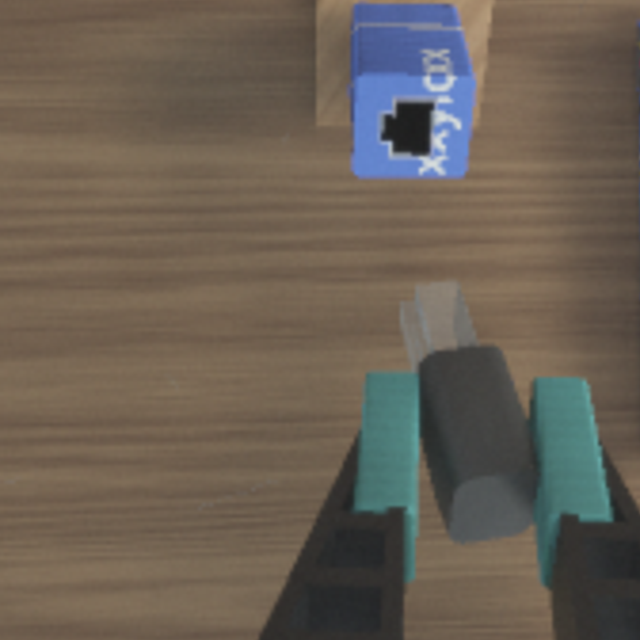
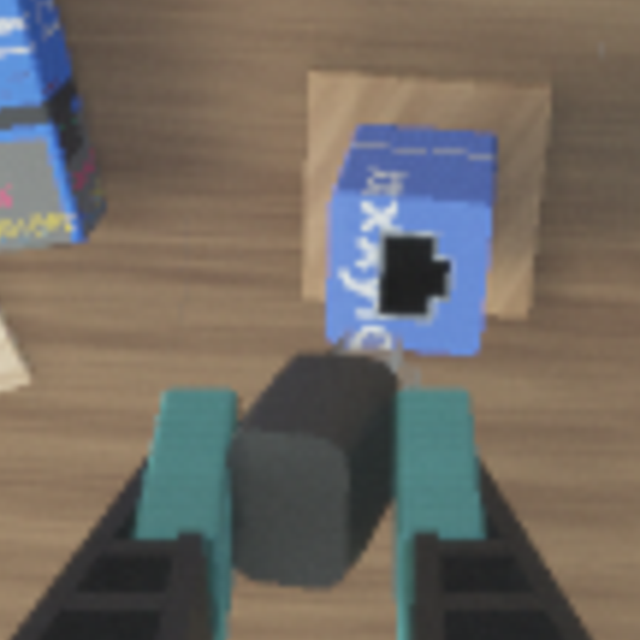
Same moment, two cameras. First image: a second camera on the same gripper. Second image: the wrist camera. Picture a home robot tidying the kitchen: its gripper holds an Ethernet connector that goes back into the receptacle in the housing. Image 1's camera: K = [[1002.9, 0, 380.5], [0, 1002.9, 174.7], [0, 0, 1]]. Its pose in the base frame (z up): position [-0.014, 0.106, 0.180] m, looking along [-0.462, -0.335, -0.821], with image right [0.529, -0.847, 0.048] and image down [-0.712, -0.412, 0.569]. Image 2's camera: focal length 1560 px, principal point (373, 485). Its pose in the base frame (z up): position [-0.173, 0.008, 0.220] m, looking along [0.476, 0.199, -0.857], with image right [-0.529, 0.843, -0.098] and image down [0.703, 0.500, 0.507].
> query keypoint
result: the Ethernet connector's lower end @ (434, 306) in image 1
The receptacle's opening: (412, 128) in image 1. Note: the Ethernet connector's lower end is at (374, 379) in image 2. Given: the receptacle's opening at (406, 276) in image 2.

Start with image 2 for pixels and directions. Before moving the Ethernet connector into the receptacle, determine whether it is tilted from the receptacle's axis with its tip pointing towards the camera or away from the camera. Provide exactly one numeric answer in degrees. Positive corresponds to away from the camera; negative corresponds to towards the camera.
4
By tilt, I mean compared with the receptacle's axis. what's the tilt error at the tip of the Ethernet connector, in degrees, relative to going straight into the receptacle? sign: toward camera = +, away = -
-4°
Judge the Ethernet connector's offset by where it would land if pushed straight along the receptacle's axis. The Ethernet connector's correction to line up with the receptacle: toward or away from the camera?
Away
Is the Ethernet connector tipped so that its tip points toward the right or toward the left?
Its tip points toward the right.
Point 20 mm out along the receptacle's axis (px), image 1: (421, 189)
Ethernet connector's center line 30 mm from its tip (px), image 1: (483, 471)
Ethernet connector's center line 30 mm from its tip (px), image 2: (303, 487)
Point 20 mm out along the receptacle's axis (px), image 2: (394, 337)
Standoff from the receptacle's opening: 43.6 mm
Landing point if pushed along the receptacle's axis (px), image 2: (405, 237)
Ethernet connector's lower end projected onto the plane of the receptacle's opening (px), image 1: (413, 153)
